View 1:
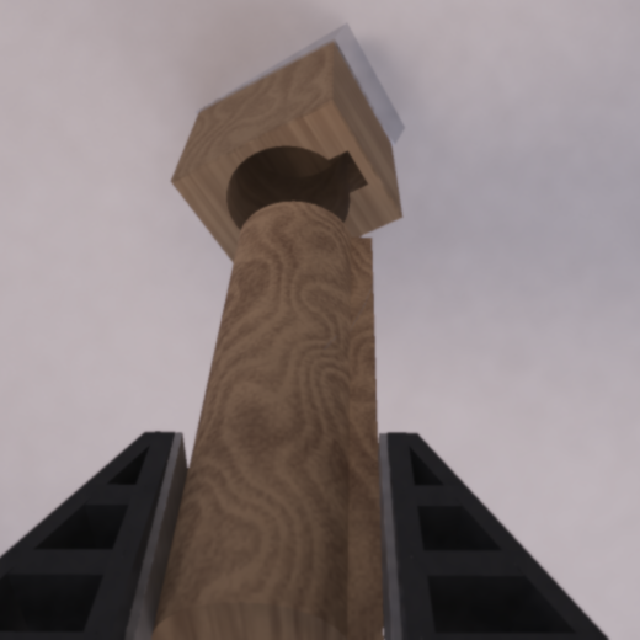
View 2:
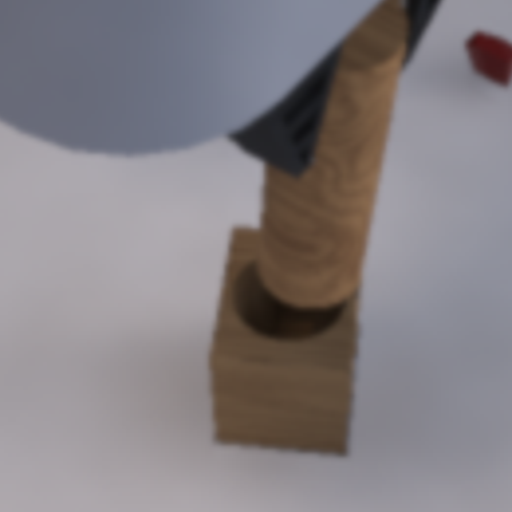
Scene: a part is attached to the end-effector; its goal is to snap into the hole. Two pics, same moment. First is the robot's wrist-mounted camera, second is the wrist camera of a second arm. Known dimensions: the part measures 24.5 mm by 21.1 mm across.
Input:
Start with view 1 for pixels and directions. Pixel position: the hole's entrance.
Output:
(288, 200)

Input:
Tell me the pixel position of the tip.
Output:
(295, 247)

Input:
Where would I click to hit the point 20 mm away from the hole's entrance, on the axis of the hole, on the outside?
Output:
(281, 263)

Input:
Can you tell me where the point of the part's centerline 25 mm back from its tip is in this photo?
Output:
(284, 353)

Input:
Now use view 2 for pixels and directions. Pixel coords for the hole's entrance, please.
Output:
(289, 294)

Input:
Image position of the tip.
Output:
(310, 264)

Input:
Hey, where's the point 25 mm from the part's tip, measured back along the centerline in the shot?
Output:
(320, 184)

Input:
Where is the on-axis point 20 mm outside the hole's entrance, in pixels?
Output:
(290, 230)

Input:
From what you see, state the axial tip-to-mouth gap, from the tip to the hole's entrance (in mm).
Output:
10.4

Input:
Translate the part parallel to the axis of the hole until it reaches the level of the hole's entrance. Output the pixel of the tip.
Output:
(309, 296)

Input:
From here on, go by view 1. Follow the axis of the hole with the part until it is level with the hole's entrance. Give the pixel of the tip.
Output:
(298, 216)

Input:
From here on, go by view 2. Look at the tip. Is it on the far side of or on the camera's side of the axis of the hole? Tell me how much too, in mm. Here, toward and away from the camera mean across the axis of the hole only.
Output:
0.4 mm to the camera's side

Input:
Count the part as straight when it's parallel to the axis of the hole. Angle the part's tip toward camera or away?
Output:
toward

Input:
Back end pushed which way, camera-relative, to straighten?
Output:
Away from the camera.

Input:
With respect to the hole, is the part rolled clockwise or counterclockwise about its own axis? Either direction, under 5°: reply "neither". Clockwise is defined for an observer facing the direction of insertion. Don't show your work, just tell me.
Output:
Clockwise

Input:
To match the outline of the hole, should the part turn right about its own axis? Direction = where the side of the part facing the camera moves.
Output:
Yes

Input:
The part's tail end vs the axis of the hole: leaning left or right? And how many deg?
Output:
3° right

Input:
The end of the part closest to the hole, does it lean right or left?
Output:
It leans left.
